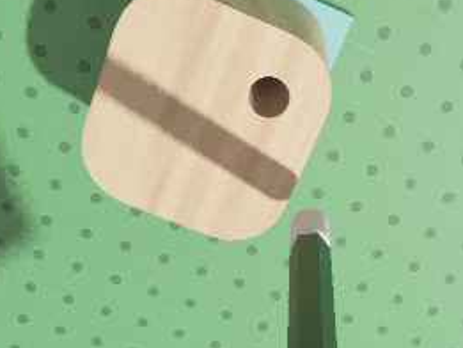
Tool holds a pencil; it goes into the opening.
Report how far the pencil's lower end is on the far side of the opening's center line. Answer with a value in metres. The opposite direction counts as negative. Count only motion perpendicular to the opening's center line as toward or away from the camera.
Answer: 0.021

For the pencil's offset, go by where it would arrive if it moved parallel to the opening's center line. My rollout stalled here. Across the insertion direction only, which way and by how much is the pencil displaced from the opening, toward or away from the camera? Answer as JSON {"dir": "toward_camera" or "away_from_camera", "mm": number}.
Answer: {"dir": "away_from_camera", "mm": 21}

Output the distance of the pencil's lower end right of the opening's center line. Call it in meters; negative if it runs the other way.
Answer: 0.008

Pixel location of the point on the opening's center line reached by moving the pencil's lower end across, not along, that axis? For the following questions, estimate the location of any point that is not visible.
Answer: (267, 115)

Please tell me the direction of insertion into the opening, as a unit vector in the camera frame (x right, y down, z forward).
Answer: [0.01, -0.52, 0.85]

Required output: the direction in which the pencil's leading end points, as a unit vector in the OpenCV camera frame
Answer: [0.01, -0.52, 0.86]

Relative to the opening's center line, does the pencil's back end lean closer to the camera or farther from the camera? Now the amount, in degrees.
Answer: 0°

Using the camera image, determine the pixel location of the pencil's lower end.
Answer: (309, 224)

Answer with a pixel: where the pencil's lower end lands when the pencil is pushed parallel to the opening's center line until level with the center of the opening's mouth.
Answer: (309, 201)

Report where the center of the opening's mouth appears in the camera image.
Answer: (269, 97)
